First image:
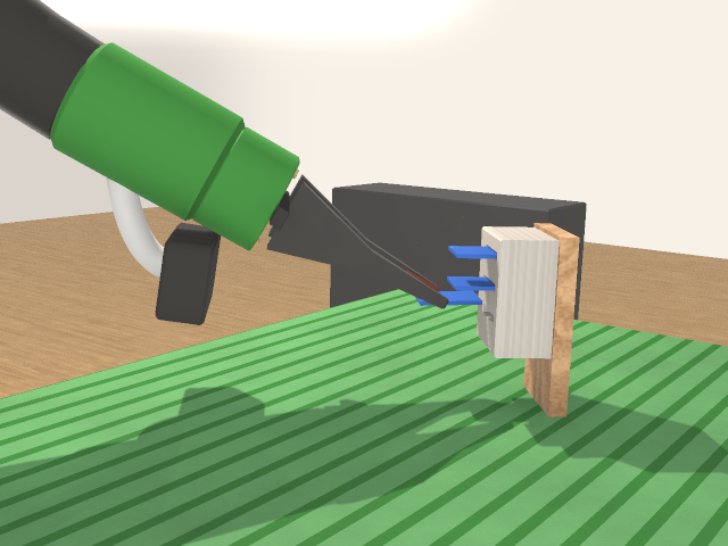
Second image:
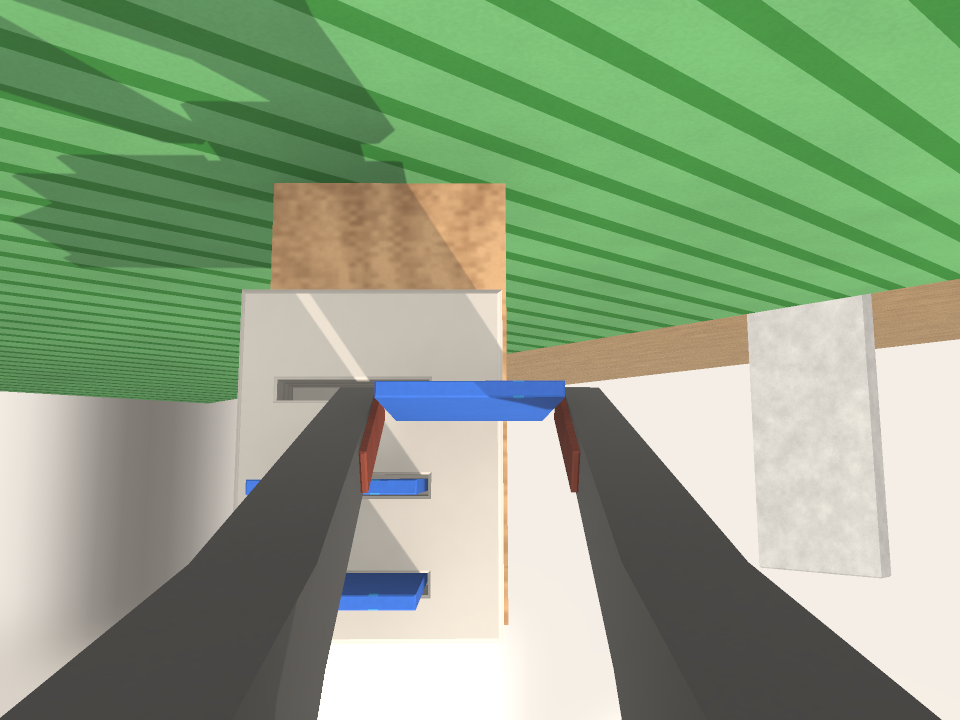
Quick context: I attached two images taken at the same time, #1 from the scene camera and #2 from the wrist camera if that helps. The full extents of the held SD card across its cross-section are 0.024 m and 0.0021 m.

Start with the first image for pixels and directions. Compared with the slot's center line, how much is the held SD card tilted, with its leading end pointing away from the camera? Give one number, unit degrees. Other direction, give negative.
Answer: 0
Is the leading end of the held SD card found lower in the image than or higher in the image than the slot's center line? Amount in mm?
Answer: Higher, 9 mm
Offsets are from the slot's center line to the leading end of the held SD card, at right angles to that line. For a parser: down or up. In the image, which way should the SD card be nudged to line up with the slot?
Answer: down
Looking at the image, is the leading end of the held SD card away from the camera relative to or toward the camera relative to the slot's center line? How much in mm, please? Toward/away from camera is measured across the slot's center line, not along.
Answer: Away, 18 mm
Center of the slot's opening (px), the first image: (487, 314)
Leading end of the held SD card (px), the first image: (477, 297)
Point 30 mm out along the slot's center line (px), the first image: (428, 313)
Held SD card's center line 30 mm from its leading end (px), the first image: (420, 298)
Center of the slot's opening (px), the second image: (352, 389)
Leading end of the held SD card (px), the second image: (469, 414)
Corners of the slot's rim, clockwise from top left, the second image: (276, 379), (429, 379), (429, 400), (276, 400)
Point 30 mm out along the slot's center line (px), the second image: (319, 365)
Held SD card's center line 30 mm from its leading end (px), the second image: (469, 390)
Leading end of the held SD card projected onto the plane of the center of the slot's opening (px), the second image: (469, 415)
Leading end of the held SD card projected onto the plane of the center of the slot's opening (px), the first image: (480, 297)
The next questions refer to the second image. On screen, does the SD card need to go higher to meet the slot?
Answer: Yes
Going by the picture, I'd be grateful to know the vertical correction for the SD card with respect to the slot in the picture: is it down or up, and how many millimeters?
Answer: Up, 4 mm
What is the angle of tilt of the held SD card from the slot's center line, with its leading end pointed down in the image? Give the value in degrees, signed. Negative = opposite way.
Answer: +1
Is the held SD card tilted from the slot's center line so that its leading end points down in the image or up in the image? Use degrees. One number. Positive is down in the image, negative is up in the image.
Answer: +1
